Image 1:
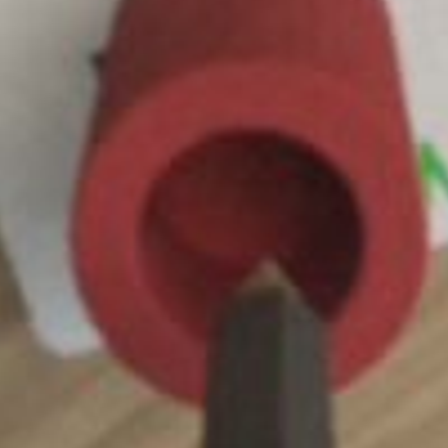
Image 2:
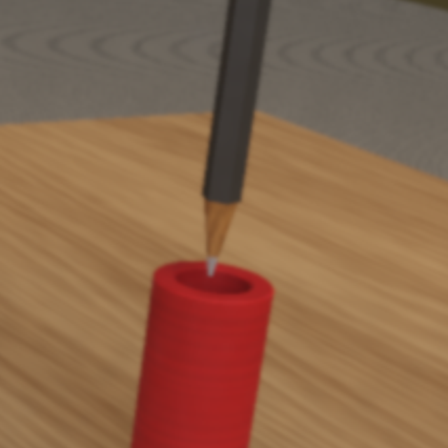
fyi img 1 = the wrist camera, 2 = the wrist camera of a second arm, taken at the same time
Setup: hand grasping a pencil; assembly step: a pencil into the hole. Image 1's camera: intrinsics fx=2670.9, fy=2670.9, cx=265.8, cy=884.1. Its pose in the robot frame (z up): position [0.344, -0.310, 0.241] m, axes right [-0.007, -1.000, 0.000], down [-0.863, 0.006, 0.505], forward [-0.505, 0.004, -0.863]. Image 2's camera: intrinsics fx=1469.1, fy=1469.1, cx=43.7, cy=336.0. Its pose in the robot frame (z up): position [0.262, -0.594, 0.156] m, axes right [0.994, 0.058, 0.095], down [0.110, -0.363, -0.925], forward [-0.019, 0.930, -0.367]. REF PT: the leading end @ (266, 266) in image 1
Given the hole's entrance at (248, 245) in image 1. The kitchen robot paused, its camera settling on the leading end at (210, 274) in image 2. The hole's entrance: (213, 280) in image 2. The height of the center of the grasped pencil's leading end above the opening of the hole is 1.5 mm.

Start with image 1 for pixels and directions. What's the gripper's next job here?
It's lined up and straight, so push it straight in.
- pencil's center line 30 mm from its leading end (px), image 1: (266, 422)
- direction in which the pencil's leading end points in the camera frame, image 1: [0.00, -0.50, 0.86]
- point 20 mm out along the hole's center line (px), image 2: (227, 185)
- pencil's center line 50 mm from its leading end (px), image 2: (246, 27)
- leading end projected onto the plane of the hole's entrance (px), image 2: (209, 281)
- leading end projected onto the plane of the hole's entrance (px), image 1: (266, 260)
